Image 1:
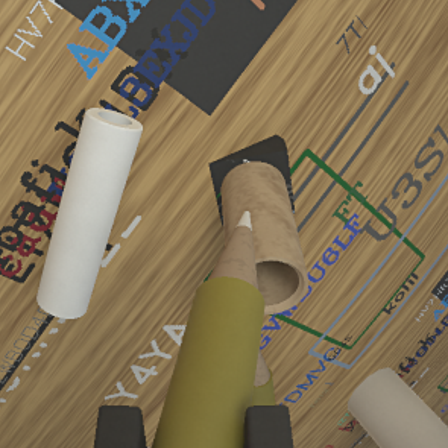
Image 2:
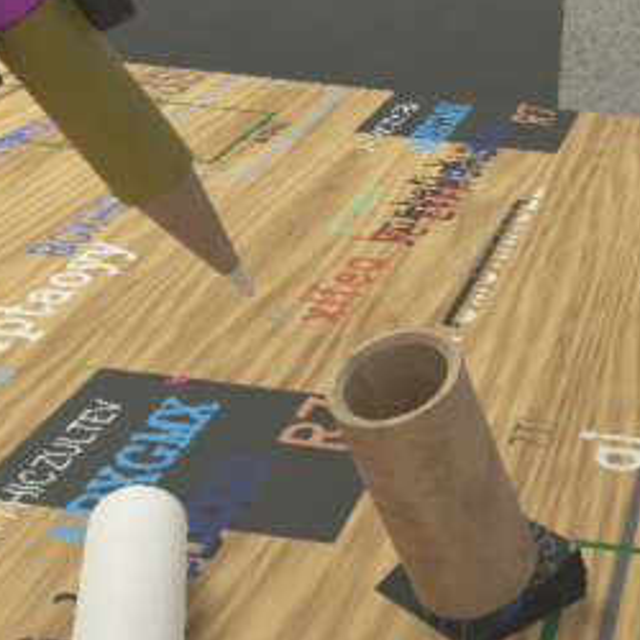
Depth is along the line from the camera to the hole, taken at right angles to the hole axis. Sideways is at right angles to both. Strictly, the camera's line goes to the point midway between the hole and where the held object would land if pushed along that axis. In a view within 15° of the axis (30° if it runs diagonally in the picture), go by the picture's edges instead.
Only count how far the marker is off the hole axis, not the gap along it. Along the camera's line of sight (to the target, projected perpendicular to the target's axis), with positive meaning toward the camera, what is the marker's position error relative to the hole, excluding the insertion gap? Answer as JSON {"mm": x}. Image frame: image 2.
{"mm": -37.6}
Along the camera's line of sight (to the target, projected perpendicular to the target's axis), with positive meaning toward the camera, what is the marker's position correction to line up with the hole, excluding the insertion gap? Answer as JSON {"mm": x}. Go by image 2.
{"mm": 37.6}
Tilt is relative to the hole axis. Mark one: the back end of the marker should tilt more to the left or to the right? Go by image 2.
right
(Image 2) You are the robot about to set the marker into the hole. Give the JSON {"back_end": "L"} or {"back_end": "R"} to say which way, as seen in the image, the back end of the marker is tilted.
{"back_end": "L"}
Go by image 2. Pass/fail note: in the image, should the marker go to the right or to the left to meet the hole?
To the right
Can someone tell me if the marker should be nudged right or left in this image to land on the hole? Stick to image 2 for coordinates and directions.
It should be nudged right.
